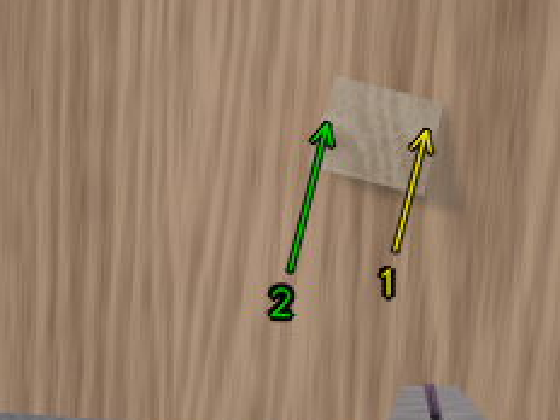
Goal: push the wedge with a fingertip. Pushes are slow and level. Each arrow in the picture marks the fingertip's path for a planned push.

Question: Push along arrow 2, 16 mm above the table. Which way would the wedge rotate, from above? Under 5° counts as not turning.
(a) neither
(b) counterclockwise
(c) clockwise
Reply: c
